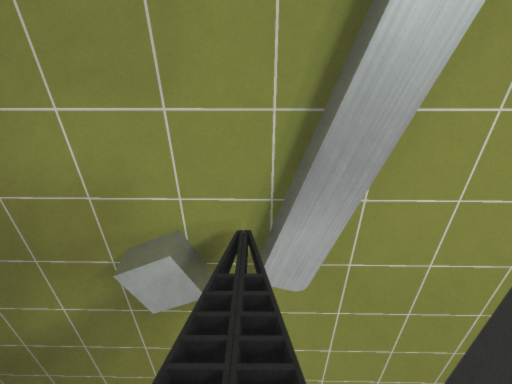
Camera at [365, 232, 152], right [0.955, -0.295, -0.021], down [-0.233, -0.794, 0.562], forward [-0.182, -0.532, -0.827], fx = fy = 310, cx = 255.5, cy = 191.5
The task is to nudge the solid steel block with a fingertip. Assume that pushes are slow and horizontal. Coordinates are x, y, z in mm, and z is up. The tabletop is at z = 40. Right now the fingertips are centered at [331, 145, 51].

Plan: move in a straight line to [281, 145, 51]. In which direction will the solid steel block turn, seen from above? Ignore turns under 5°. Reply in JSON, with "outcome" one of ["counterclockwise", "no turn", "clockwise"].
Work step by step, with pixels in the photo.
The push goes from [244, 236] to [143, 259].
In the photo, it goes mostly left.
The center of mass is at [165, 272].
The push's line passes above the center of mass.
Pushing left, above the center of mass, turns it counterclockwise.
Answer: {"outcome": "counterclockwise"}

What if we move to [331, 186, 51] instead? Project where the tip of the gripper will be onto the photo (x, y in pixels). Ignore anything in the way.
[209, 157]
